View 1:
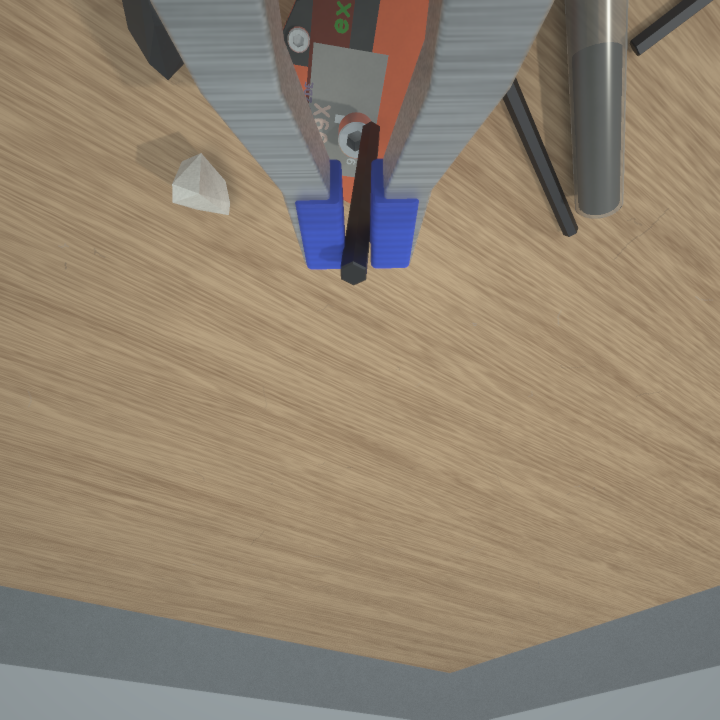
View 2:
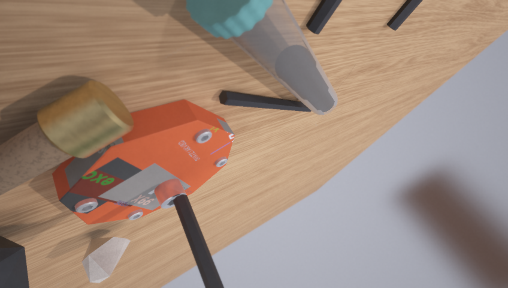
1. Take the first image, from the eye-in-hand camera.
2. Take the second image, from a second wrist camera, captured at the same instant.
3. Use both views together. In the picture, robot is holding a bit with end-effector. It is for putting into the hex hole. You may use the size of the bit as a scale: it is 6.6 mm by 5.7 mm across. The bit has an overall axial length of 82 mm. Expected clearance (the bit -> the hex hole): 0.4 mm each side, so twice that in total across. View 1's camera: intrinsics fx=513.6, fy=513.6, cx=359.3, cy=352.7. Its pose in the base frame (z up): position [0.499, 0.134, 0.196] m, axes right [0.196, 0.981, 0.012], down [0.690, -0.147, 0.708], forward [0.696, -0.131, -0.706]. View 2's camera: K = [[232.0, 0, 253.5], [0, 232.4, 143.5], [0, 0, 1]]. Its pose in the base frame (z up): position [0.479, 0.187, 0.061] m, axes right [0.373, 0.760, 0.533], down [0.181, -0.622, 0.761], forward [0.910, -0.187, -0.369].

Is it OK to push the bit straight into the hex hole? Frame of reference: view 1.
Not yet. Tilt the bit's back end 4 degrees right, pivoting on its tip. Turn it 9 degrees clockwise, as seen from its back end. Shift the bit 5.2 mm left and 3.8 mm away from the camera. Then guide it straight in.
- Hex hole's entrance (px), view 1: (356, 141)
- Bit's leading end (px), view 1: (371, 130)
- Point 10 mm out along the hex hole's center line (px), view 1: (356, 153)
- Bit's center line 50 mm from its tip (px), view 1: (362, 203)
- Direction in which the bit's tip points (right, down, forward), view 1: [0.06, -0.70, 0.71]
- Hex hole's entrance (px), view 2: (174, 201)
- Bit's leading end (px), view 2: (179, 197)
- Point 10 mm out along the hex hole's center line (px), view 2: (183, 219)
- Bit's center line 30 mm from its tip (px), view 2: (204, 261)
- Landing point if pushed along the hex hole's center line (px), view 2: (178, 194)
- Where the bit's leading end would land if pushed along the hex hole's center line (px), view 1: (371, 129)
